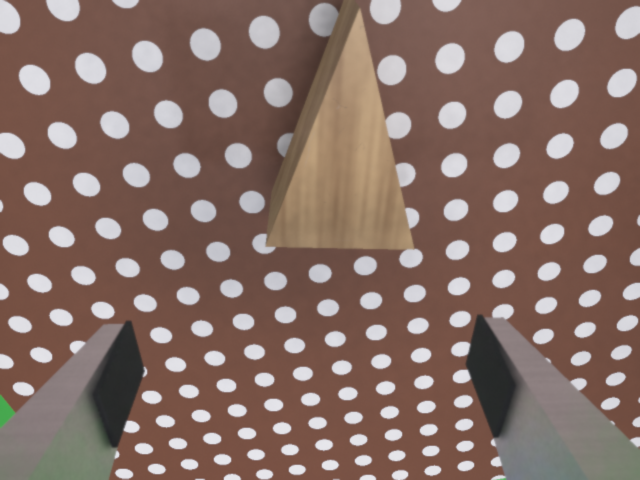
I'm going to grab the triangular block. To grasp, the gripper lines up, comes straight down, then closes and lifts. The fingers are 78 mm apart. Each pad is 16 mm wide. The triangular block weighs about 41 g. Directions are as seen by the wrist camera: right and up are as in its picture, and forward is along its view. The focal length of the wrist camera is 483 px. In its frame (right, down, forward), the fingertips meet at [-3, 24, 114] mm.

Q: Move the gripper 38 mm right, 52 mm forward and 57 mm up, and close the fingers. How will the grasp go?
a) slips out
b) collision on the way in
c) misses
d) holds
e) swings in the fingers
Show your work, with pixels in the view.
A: Open fingertips: [308, 145] and [534, 143]
Their height above the table: 15 mm
Way in: a finger hits the triangular block at [308, 198].
Answer: b

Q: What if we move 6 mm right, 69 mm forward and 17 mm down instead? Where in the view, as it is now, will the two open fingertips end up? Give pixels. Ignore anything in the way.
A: [223, 351] and [428, 347]

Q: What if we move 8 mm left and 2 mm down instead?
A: [105, 355] and [438, 349]

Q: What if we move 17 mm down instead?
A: [138, 417] and [470, 409]

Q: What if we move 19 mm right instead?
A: [218, 346] and [548, 339]
